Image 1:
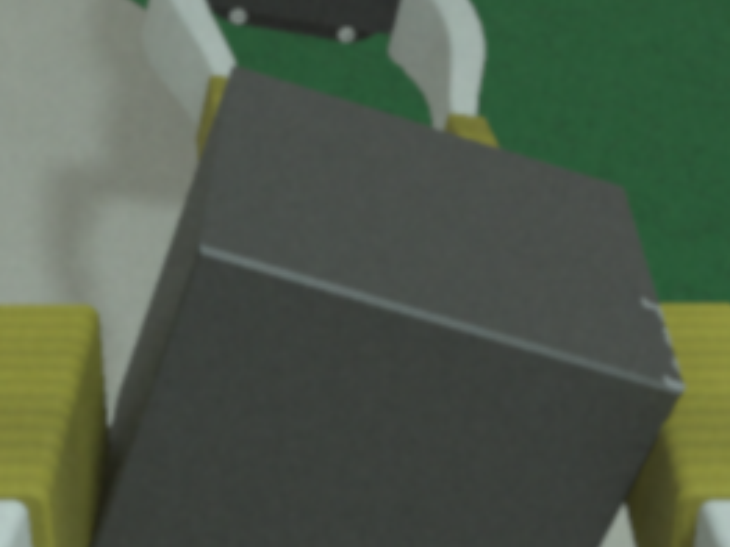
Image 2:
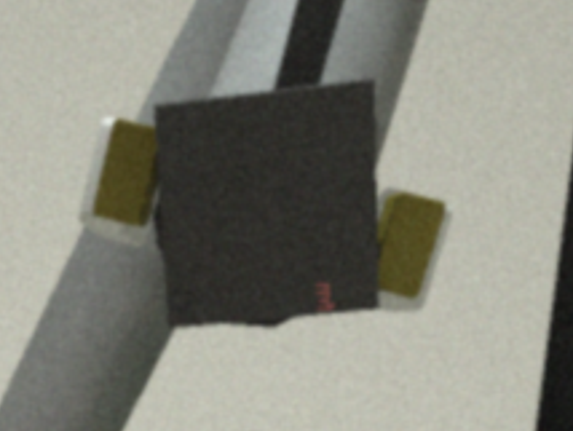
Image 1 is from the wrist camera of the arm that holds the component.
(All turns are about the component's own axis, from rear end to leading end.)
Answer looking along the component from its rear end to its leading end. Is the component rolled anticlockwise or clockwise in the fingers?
Clockwise

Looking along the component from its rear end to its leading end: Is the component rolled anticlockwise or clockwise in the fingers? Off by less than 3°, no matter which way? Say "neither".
Clockwise

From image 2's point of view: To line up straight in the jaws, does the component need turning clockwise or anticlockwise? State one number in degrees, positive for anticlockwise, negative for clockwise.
-19

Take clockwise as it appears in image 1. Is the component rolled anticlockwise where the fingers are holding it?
No
